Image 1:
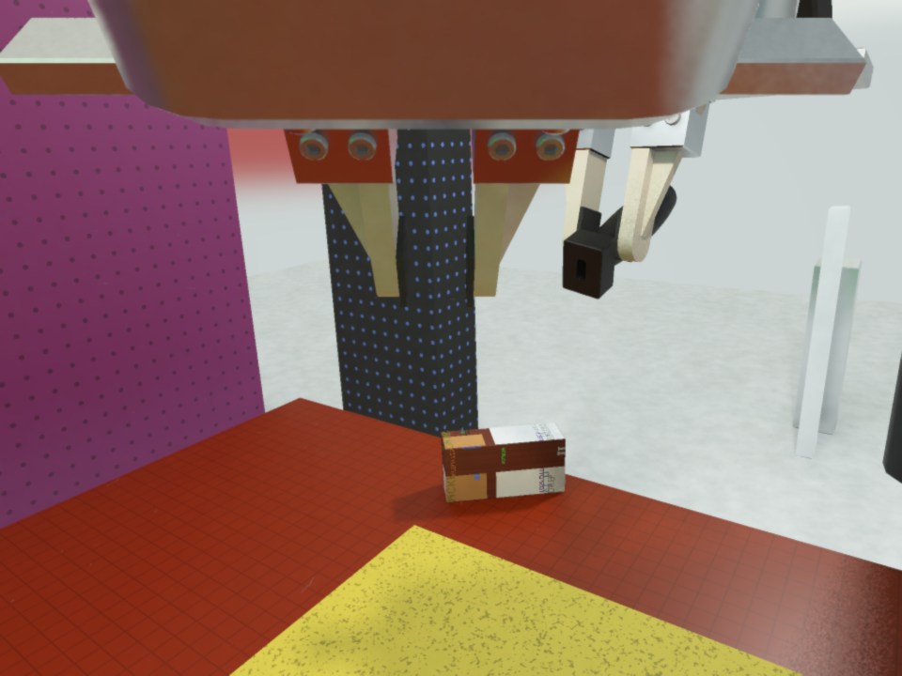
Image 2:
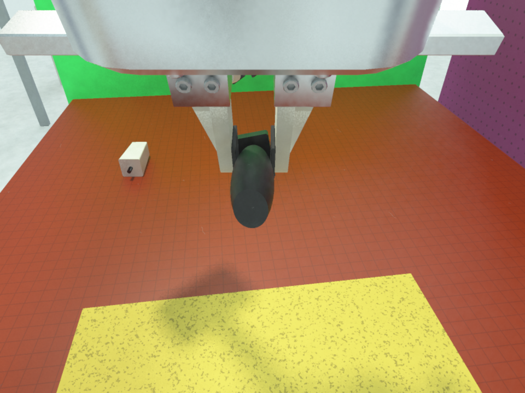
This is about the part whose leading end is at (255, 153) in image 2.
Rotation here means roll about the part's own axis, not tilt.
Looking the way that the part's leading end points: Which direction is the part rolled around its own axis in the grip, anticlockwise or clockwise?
Anticlockwise
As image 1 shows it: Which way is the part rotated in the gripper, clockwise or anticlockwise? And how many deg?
11° clockwise
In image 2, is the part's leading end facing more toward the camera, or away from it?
Away
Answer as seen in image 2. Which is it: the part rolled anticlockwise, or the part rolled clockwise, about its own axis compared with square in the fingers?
Anticlockwise
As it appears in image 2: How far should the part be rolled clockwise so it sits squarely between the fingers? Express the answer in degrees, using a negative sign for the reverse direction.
11
